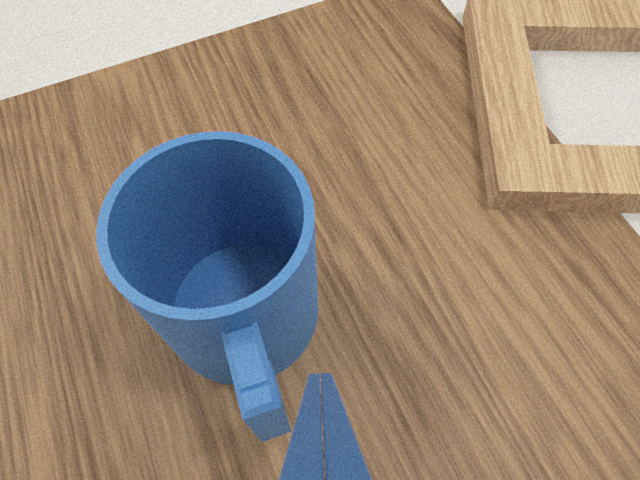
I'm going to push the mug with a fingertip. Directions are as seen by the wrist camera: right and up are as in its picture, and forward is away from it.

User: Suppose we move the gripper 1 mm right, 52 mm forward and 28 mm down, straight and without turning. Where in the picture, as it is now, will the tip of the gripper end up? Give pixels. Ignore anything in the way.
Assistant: (321, 411)

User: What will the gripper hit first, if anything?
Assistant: Nothing

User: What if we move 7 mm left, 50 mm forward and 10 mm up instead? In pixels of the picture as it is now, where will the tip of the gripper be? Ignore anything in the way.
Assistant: (302, 323)

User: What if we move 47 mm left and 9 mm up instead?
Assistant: (171, 349)

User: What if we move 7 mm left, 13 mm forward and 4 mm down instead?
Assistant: (300, 379)
